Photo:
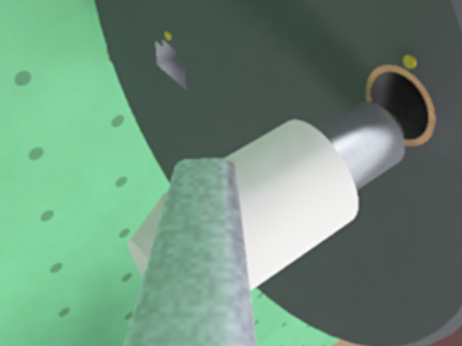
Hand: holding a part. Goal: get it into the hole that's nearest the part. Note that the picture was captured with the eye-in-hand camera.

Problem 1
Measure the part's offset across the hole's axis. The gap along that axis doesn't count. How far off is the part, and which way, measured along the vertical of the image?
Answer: 1.9 mm toward the bottom
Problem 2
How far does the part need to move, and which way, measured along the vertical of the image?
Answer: 1.9 mm toward the top
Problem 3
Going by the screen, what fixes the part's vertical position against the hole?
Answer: Bring it higher
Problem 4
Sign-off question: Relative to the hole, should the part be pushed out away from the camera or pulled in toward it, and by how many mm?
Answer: In toward the camera, 2.9 mm
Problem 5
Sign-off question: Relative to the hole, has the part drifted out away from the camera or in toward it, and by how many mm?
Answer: Out away from the camera, 2.9 mm
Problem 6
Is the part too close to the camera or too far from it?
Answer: Too far
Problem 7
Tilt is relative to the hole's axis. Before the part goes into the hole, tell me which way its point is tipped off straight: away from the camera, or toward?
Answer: Toward
